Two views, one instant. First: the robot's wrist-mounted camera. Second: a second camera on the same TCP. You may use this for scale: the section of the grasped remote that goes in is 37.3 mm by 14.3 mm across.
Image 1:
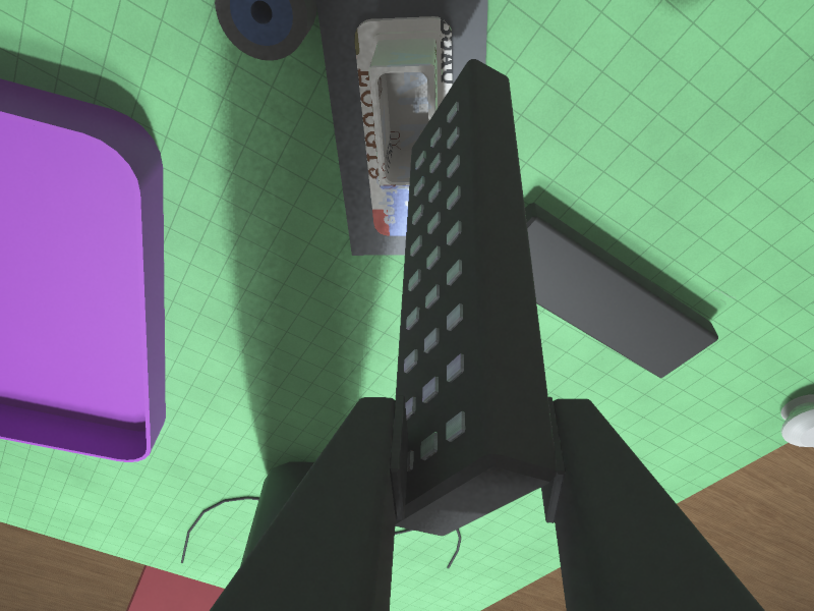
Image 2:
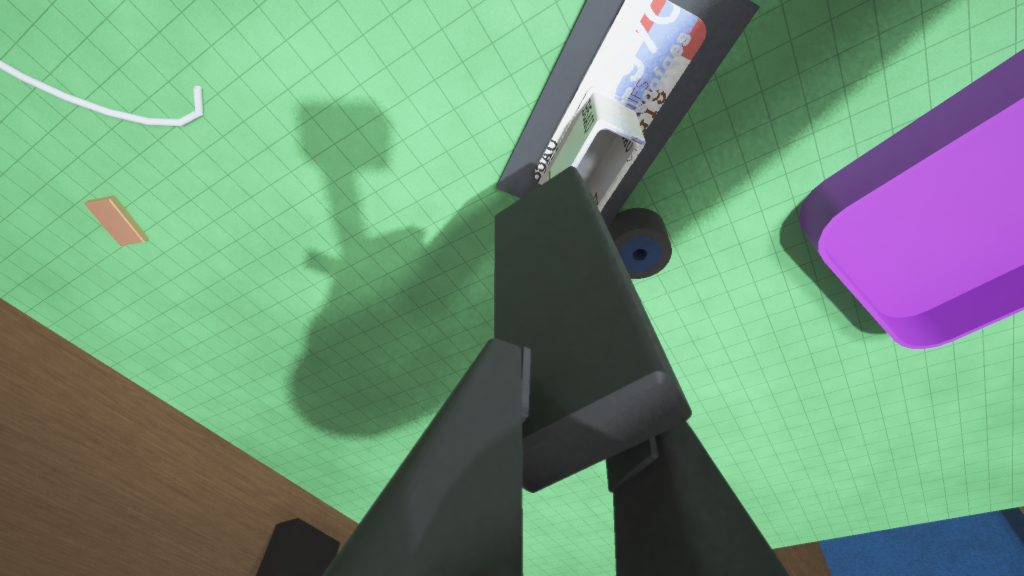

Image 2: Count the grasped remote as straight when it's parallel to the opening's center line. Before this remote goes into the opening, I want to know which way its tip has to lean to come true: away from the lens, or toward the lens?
Toward the lens
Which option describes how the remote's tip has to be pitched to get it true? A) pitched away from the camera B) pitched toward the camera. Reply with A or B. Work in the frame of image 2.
B
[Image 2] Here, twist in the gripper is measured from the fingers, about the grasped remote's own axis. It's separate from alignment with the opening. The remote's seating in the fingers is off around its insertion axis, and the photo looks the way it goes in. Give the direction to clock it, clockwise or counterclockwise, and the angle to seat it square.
counterclockwise, 31°
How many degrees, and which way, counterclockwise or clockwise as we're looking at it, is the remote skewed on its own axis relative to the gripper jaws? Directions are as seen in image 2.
31 degrees clockwise
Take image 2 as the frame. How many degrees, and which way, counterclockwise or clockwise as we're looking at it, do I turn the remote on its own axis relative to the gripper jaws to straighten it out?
31 degrees counterclockwise
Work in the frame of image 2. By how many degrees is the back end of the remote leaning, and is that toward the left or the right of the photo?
6°, toward the right.
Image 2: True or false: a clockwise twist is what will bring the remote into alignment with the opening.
False
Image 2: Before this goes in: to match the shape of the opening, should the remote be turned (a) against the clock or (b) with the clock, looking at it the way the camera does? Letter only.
a
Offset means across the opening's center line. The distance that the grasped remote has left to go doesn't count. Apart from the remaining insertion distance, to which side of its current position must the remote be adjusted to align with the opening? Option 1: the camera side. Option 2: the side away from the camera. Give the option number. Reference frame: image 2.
1
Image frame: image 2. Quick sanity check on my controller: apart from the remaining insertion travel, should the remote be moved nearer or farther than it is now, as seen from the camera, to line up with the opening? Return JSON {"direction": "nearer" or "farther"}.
{"direction": "nearer"}
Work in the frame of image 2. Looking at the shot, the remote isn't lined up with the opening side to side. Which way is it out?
Left
